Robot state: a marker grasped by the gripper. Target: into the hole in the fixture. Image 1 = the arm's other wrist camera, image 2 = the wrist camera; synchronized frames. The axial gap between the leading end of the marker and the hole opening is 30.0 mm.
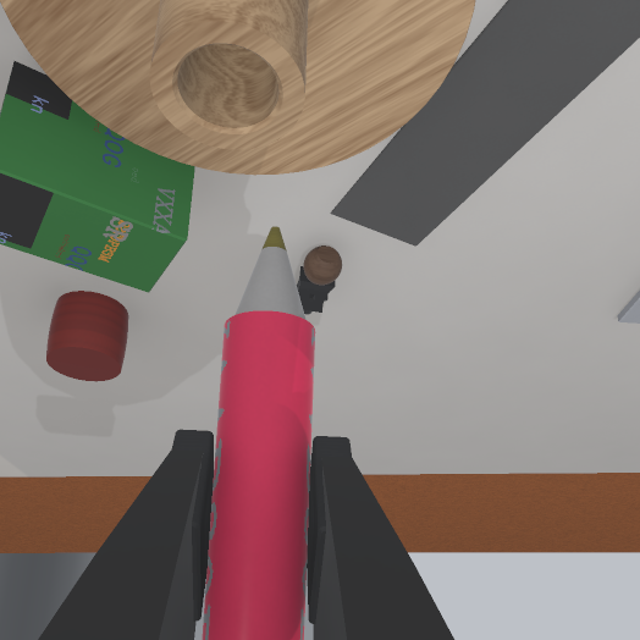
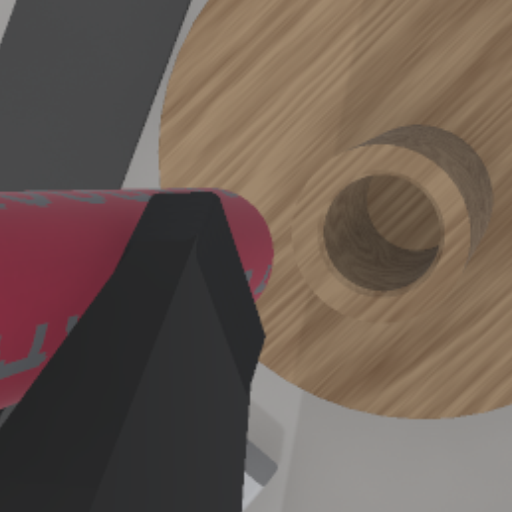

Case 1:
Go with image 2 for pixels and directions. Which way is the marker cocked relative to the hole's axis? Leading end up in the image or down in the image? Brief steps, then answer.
Leading end at (261, 245)
50 mm back along its center line: (94, 278)
If it were straight, that would be at (93, 352)
The difference has a component of 72.4 px up in the image
At about 10.1 px/mm, that's 72.4 / 10.1 = 7.2 mm
Its tail end leans asin(7.2 / 50) = 8° that way, so its leading end points down in the image
=> Down

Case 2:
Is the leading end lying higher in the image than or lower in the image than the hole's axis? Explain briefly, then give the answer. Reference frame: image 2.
Leading end at (261, 245), hole at (380, 234)
Gap along the axis ≈ 30.0 mm
Pushed straight in, it lands at (317, 209)
Its miss has a component of 23.6 px up in the image
Scale that way ≈ 5.64 px/mm
Offset = 23.6 / 5.64 = 4.2 mm
=> Higher

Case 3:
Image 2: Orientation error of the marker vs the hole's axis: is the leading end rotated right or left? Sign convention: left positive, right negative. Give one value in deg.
0

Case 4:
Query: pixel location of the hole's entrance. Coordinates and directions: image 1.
(228, 92)

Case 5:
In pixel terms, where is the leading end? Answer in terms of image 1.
(275, 228)

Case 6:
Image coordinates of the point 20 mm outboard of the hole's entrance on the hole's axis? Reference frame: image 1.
(221, 167)

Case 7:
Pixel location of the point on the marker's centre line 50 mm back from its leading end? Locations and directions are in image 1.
(262, 477)

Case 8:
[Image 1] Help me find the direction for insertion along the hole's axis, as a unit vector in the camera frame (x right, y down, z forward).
[0.01, -0.92, 0.38]

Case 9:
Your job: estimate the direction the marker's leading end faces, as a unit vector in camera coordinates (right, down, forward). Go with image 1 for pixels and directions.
[0.03, -0.97, 0.25]

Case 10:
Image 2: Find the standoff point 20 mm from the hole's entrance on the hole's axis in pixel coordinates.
(353, 259)

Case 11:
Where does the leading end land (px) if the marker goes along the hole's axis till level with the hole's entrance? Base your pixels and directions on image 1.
(281, 114)
